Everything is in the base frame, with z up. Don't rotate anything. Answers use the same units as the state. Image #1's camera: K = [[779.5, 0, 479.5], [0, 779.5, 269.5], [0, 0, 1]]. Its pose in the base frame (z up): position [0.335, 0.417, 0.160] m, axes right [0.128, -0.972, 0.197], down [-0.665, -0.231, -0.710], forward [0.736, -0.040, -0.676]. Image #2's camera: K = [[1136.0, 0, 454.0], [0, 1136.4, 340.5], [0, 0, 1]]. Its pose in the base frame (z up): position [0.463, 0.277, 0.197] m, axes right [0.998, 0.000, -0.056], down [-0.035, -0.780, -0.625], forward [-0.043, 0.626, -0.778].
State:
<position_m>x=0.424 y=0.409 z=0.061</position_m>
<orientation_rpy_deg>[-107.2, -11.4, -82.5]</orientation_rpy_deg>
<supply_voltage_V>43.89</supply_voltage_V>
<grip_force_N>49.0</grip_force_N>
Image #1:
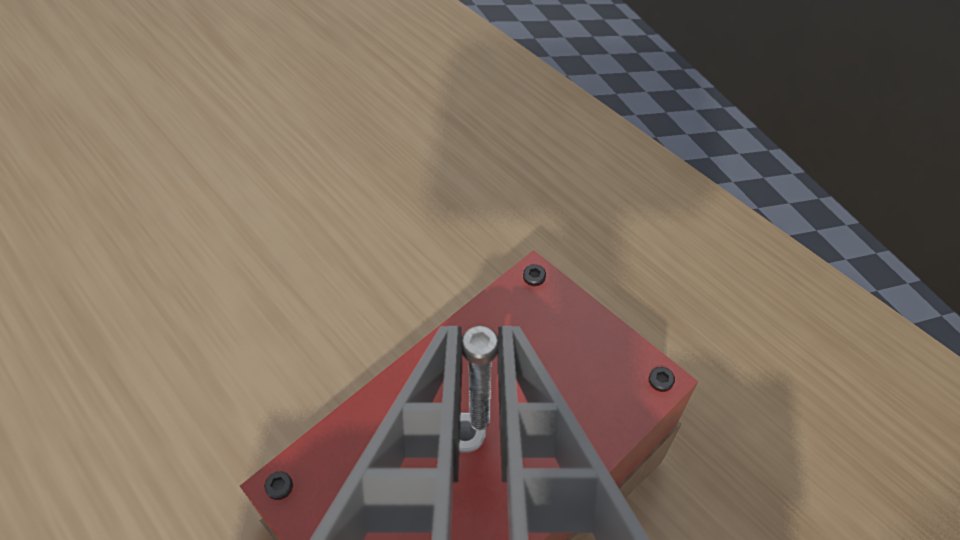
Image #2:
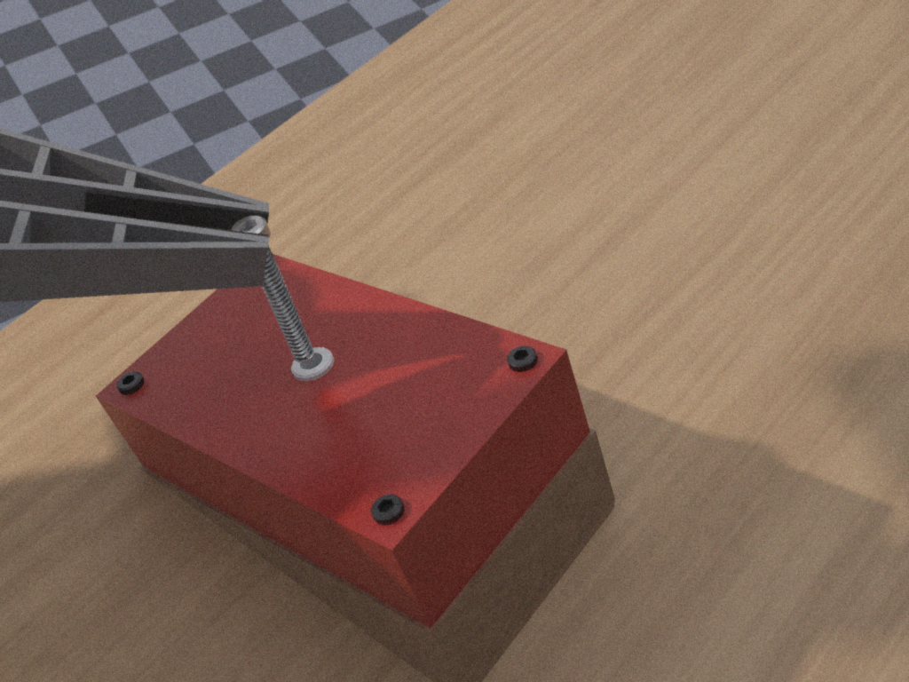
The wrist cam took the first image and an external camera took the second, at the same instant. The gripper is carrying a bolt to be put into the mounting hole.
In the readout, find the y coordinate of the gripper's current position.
0.409 m

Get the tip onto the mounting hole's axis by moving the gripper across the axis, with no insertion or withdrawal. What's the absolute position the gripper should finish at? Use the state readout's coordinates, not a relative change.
x=0.423 y=0.412 z=0.060
